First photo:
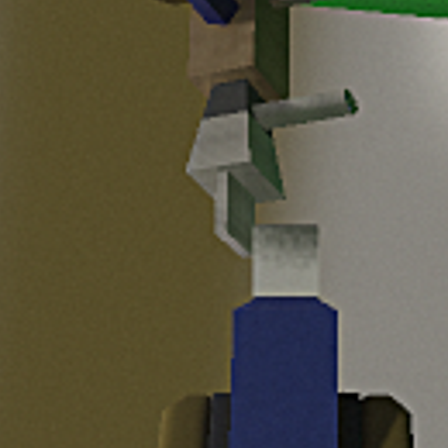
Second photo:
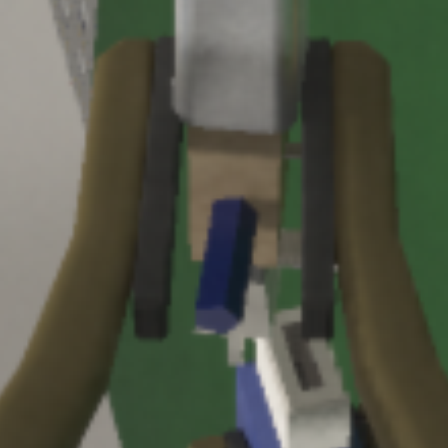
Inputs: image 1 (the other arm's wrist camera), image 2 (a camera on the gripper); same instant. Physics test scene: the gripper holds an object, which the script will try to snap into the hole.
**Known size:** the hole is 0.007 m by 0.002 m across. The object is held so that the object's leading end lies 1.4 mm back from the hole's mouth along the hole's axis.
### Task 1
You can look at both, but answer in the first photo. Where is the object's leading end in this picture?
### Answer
(234, 245)

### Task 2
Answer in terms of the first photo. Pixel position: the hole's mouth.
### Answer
(287, 248)

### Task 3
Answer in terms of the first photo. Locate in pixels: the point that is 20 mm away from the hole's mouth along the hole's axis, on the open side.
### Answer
(289, 52)

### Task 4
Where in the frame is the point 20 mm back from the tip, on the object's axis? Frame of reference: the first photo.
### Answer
(240, 48)

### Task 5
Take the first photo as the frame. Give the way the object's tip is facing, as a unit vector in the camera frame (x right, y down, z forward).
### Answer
[-0.01, 0.95, -0.30]

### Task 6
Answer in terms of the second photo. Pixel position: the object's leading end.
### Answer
(239, 334)

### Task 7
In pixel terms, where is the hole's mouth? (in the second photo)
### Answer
(302, 355)

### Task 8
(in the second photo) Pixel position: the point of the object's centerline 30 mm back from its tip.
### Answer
(241, 90)

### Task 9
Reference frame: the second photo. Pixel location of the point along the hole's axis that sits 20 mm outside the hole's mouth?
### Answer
(305, 196)

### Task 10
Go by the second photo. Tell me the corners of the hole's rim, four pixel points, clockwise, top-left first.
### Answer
(280, 325), (302, 320), (324, 386), (302, 391)

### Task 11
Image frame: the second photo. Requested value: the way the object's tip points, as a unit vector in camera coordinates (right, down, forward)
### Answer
[-0.05, 0.72, 0.70]

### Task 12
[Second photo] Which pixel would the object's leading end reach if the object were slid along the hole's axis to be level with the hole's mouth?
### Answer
(239, 344)

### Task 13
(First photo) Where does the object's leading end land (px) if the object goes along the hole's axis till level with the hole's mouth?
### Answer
(234, 259)

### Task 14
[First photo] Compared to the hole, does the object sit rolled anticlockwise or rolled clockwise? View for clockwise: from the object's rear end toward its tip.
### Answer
clockwise

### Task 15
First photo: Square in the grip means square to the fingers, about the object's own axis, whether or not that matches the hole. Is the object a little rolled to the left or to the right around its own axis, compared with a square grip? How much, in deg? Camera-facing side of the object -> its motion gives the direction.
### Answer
left, 5°

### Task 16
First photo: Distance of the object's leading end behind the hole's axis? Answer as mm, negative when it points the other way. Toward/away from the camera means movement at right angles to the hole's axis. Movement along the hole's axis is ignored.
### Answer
3

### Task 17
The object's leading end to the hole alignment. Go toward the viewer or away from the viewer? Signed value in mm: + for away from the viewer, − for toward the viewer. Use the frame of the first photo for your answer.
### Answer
-3

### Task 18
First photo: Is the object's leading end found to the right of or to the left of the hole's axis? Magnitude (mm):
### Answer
left, 5 mm

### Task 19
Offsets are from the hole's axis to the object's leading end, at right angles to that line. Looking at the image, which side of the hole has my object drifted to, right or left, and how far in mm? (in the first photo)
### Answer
Left, 5 mm
